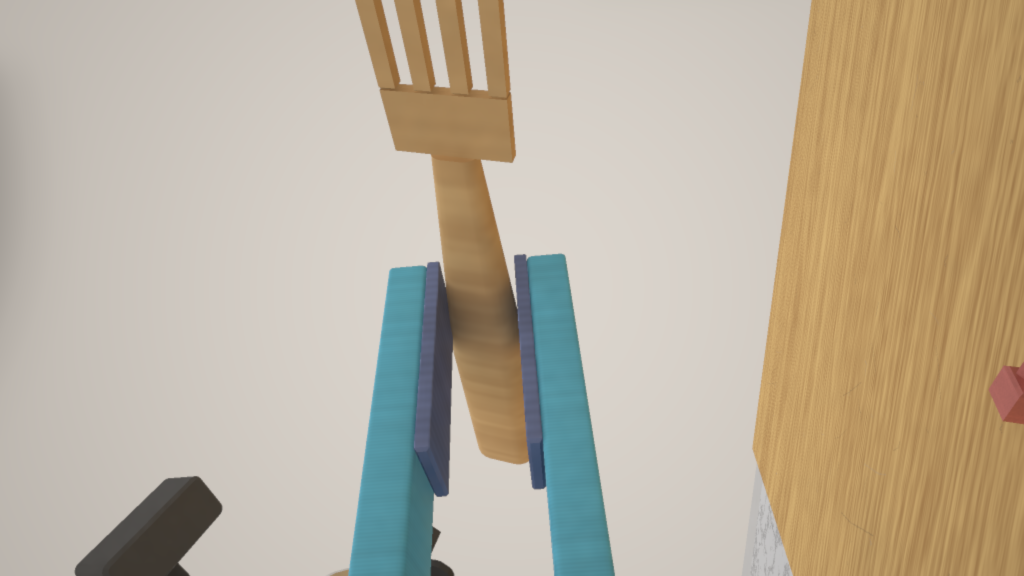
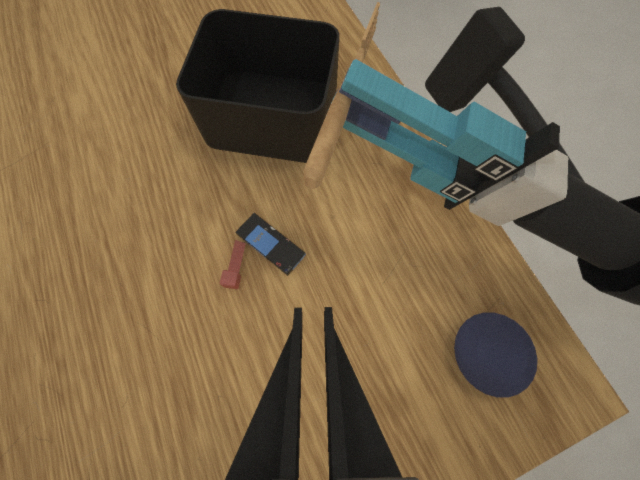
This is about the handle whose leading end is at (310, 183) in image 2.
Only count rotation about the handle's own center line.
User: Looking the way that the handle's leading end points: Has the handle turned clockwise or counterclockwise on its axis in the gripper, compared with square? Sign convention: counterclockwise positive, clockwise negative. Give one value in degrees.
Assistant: -18
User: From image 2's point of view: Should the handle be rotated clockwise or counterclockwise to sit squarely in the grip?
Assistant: clockwise
